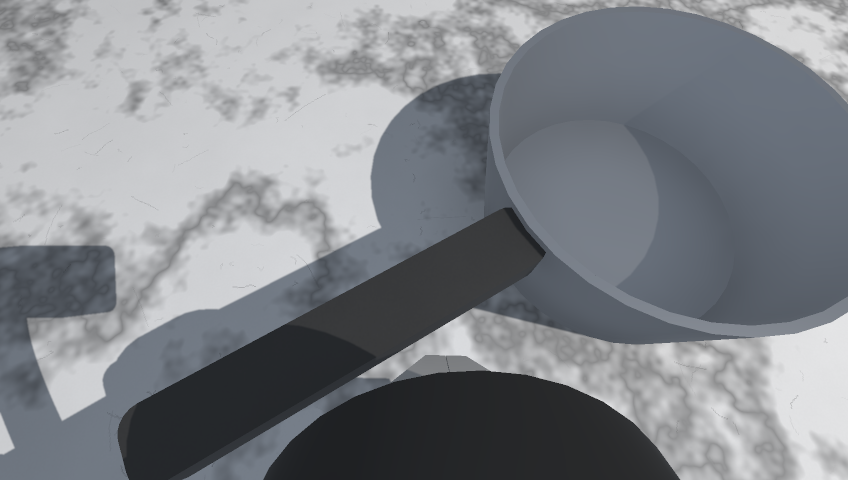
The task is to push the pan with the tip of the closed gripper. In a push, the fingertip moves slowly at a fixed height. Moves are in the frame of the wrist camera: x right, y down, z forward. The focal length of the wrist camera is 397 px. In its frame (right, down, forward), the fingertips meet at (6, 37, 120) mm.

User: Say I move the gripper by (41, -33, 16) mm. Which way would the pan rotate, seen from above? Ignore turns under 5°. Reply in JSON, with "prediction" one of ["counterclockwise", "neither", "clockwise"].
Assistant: {"prediction": "neither"}

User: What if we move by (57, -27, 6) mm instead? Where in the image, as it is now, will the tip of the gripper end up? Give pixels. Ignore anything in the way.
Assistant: (622, 270)
